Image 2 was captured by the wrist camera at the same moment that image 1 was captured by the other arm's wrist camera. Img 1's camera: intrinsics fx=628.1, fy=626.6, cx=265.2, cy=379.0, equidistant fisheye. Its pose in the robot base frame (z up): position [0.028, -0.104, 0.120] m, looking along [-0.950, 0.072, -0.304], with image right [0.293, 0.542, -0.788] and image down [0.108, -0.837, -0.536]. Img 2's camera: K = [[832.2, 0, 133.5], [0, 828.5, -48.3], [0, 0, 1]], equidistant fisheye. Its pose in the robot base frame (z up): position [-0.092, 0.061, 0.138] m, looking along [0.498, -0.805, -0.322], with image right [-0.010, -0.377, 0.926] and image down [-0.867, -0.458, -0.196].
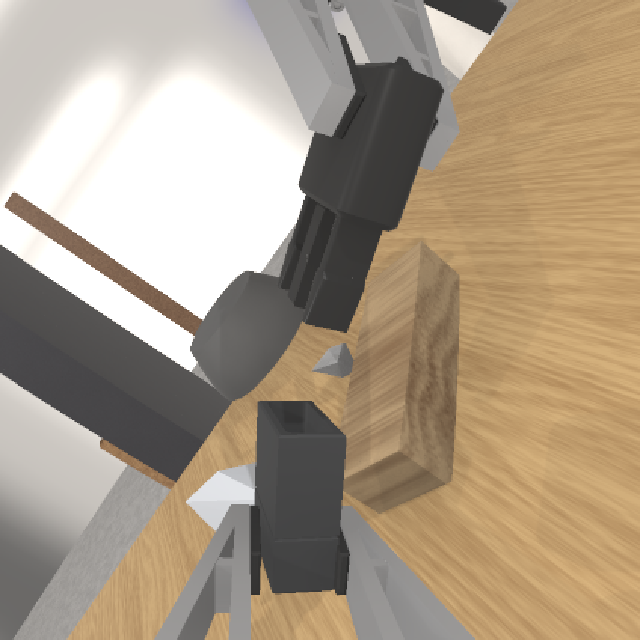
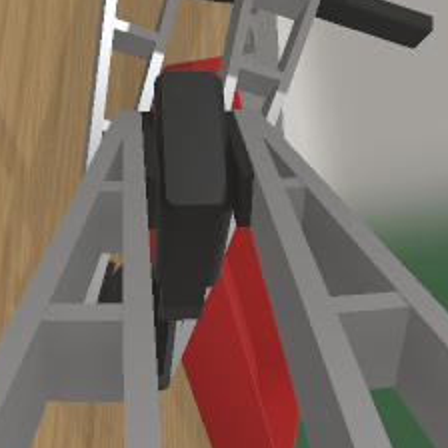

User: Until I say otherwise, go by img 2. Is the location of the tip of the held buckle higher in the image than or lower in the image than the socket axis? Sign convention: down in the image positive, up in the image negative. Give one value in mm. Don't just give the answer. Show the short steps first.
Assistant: Tip at (178, 271), socket at (148, 321)
Gap along the axis ≈ 20.5 mm
Pushed straight in, it lands at (152, 292)
Its miss has a component of 28.8 px up in the image
Scale that way ≈ 4.75 px/mm
Offset = 28.8 / 4.75 = 6.1 mm
Answer: -6.1
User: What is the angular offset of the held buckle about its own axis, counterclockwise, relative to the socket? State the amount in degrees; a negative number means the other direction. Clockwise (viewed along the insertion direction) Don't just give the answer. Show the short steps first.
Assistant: Across its tip, its midline runs from (157, 271) to (198, 270)
Matched to the socket, that would run from (157, 269) to (198, 272)
So it's rolled about 6° counterclockwise
Answer: 6
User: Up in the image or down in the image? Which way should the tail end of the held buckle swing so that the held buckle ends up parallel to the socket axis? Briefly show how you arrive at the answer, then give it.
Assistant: Tip at (178, 271)
30 mm back along its center line: (188, 178)
If it were straight, that would be at (229, 227)
The difference has a component of 50.3 px up in the image
At about 6.27 px/mm, that's 50.3 / 6.27 = 8.0 mm
Its tail end leans asin(8.0 / 30) = 15° that way, so its tip points down in the image
Answer: down
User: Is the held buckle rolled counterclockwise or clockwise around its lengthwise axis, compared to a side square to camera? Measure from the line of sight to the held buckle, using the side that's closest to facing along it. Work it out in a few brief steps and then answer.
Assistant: Across its tip, its midline runs from (157, 271) to (198, 270)
Square to the camera, that would run from (157, 269) to (198, 273)
So it's rolled about 8° counterclockwise
Answer: counterclockwise
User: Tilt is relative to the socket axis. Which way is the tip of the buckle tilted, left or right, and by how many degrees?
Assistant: Right, 11 degrees
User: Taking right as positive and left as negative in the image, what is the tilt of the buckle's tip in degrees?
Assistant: 11°
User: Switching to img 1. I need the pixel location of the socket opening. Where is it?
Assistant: (297, 415)
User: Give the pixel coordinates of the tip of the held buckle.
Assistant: (309, 306)
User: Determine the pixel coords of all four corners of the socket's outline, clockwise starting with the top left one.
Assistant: (266, 401), (307, 401), (335, 432), (286, 432)
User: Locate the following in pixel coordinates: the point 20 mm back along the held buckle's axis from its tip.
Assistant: (346, 194)
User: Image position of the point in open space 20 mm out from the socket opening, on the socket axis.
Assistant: (302, 307)
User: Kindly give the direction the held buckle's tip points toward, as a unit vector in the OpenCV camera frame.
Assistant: [-0.28, 0.88, 0.38]
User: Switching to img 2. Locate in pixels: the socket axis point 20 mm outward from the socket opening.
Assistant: (173, 304)
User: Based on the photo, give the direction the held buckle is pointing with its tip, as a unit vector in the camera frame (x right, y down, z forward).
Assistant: [-0.01, 0.77, 0.64]
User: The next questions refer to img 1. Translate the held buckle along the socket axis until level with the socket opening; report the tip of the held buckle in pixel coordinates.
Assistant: (304, 424)
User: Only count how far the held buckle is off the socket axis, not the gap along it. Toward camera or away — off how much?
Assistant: 6.0 mm toward the camera.
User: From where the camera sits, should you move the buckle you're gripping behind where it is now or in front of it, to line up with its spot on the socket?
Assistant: Behind
